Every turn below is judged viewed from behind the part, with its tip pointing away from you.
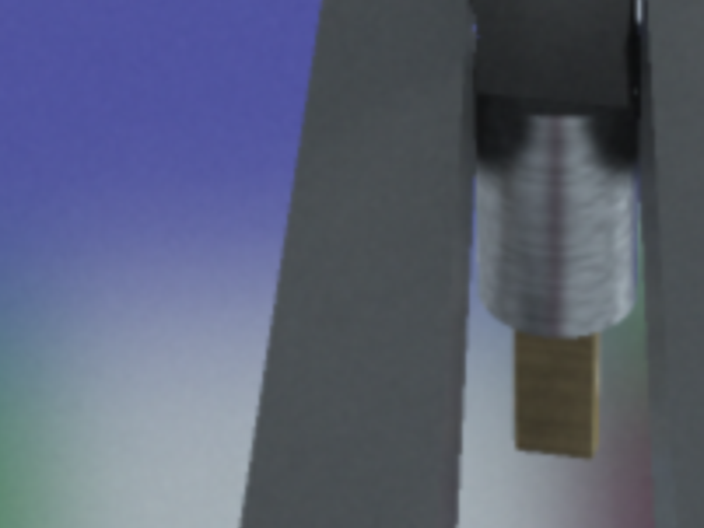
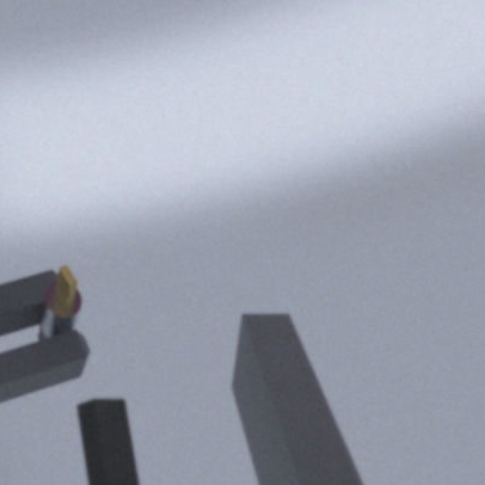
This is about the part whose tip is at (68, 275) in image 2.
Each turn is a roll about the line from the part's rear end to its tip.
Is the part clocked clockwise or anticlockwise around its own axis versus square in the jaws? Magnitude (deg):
clockwise, 9 degrees
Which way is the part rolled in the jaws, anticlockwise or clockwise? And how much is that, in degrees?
clockwise, 9 degrees
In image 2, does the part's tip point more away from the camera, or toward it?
toward
